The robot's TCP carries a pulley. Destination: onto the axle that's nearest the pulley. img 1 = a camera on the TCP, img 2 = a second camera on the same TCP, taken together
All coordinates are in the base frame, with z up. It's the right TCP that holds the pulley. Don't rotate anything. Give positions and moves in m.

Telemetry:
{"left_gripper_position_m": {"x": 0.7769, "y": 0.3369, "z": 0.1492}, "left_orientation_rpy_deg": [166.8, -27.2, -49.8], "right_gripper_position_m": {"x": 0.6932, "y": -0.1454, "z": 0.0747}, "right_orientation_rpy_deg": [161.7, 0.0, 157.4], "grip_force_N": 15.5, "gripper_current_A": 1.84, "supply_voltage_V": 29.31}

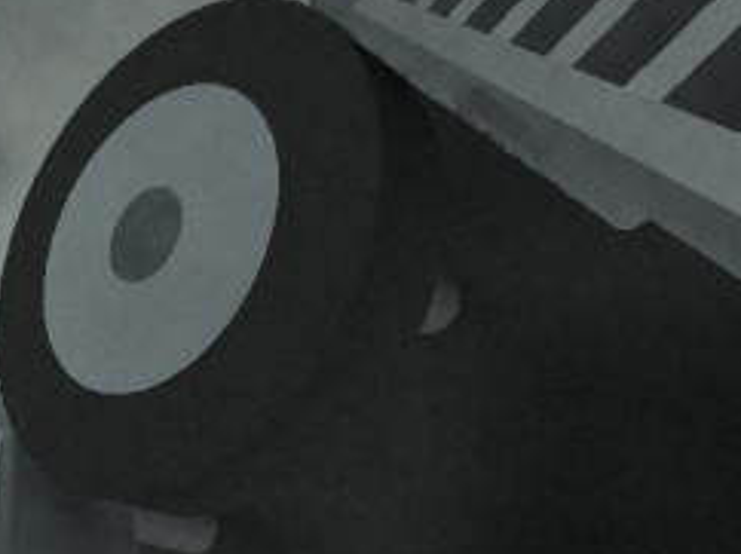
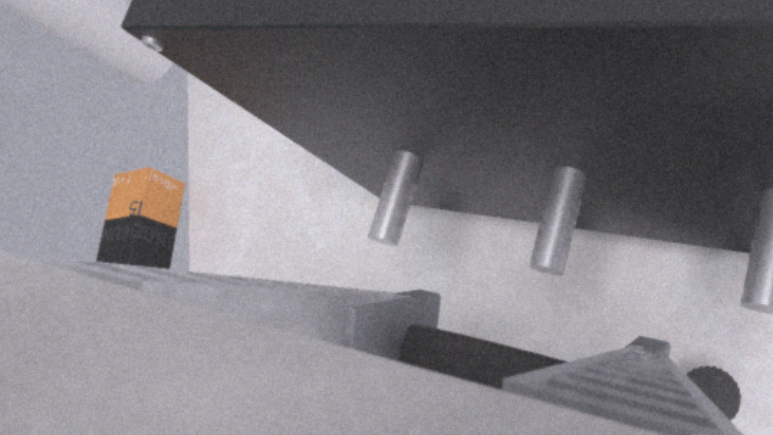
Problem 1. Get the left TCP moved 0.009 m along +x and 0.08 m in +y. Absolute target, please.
{"x": 0.7859, "y": 0.4169, "z": 0.1492}
